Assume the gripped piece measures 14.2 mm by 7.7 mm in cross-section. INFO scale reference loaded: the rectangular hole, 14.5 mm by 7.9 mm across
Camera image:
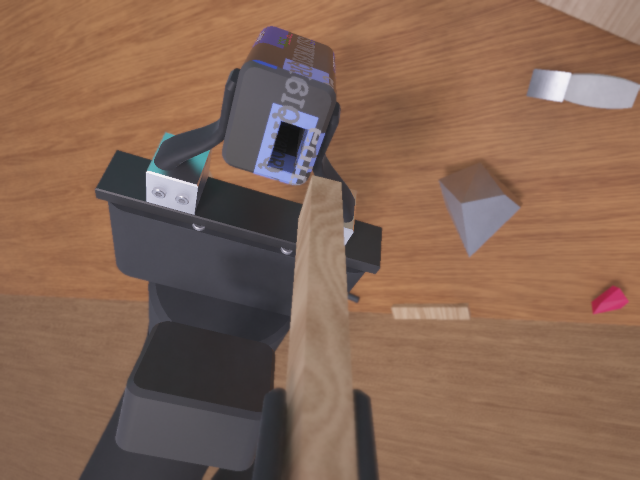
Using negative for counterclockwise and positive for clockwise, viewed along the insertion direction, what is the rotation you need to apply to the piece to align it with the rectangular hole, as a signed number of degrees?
+3°
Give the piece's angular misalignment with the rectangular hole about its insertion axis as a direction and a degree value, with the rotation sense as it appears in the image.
anticlockwise 3 deg
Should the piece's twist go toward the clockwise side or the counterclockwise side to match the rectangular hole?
clockwise
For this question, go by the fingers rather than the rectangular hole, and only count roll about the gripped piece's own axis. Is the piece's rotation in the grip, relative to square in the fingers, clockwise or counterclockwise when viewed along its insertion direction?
Clockwise
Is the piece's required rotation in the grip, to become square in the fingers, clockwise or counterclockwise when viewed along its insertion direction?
Counterclockwise
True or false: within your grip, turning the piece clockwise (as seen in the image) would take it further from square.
True
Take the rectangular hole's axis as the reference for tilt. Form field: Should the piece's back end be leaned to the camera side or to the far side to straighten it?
The back end should be leaned 3° to the camera side.
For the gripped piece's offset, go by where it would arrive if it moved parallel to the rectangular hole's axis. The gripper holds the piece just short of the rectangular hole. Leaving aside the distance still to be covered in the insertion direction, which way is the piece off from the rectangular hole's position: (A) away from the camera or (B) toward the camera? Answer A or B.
A
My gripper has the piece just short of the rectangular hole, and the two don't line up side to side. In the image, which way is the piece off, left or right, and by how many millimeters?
Right, 10.0 mm
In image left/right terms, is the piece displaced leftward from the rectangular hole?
No
